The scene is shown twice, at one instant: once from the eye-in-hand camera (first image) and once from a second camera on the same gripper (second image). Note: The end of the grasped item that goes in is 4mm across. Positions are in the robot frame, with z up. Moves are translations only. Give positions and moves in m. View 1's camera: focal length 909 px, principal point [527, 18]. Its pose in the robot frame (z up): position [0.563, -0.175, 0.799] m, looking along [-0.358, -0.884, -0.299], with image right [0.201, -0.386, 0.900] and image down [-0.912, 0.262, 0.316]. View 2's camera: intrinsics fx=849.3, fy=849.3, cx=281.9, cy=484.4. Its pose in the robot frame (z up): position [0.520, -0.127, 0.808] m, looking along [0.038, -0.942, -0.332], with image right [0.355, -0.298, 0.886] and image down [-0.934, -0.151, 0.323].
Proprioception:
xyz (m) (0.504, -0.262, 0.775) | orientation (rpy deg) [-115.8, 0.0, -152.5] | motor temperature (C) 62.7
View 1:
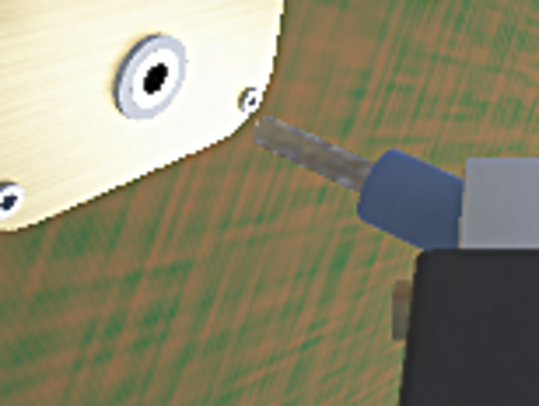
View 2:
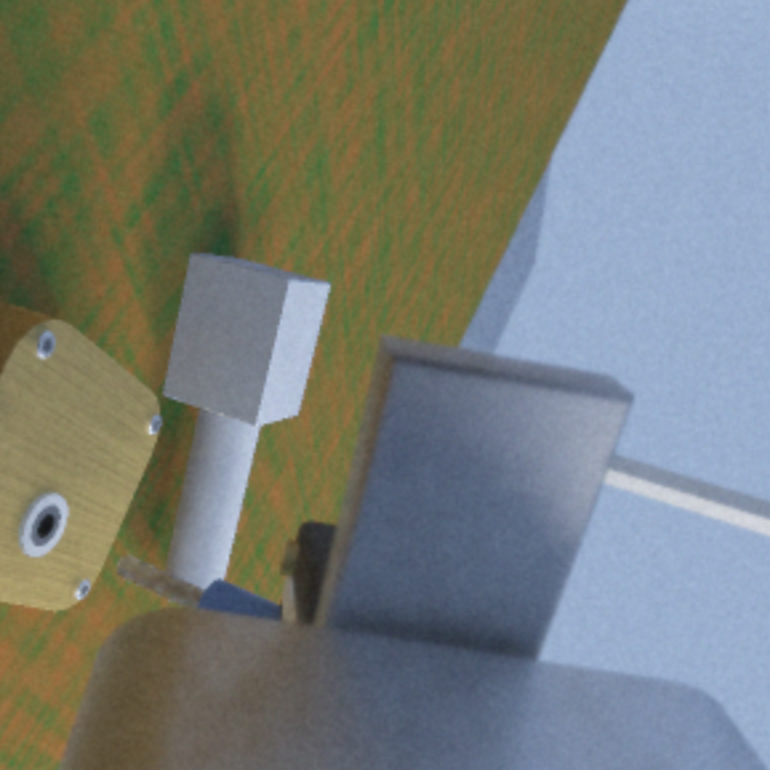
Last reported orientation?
[-115.8, 0.0, -152.5]

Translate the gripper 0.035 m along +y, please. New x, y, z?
(0.504, -0.227, 0.775)
